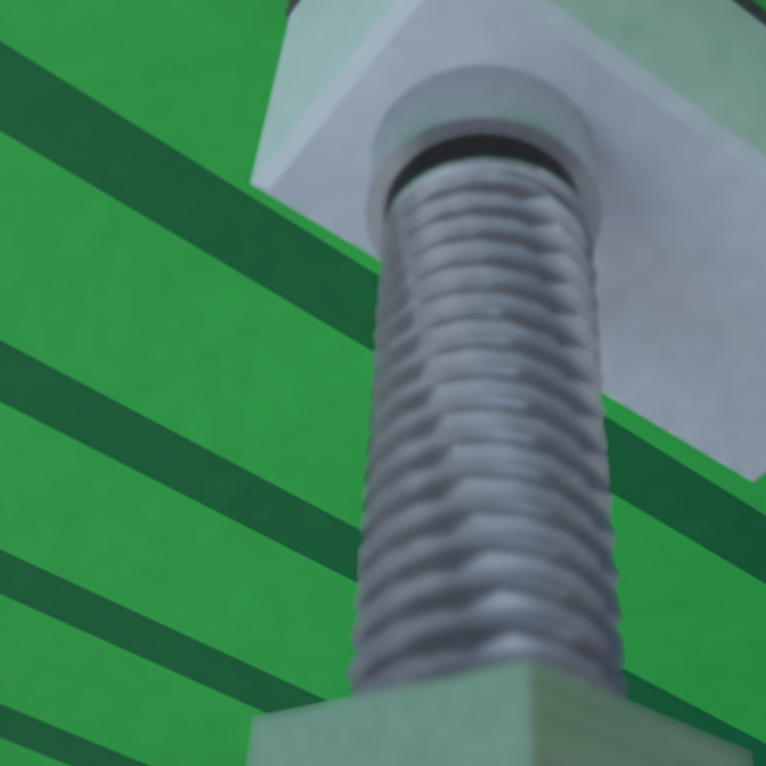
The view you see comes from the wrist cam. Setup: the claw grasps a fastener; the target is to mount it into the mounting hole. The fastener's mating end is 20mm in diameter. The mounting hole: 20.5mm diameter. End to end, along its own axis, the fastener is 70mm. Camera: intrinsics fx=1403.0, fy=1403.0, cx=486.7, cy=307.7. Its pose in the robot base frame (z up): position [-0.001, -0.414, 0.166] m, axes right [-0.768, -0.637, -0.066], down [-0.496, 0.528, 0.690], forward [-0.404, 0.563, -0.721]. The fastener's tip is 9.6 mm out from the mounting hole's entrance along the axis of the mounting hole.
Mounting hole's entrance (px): (483, 219)
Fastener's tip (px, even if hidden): (487, 232)
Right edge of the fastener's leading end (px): (583, 232)
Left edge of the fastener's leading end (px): (391, 232)
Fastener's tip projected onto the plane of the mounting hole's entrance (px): (487, 176)
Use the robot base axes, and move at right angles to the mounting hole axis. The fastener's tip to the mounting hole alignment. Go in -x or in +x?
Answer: -x
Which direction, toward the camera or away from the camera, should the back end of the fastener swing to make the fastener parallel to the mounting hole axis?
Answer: Toward
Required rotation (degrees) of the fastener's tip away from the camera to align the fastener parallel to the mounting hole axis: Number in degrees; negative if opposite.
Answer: 7
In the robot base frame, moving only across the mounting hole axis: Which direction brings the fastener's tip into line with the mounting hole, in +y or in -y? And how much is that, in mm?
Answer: +y, 4 mm
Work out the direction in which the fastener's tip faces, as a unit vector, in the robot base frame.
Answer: [0.07, 0.02, -1.00]
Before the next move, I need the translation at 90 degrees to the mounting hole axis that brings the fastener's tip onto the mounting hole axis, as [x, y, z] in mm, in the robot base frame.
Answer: [-3.1, 4.3, 0.5]
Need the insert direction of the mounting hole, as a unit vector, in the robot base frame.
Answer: [0.00, 0.11, -0.99]
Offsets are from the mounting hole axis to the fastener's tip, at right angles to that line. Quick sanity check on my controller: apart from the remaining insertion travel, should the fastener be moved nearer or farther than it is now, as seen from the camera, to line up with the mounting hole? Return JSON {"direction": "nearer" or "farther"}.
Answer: {"direction": "farther"}
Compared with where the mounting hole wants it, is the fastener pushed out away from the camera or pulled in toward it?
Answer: Pulled in
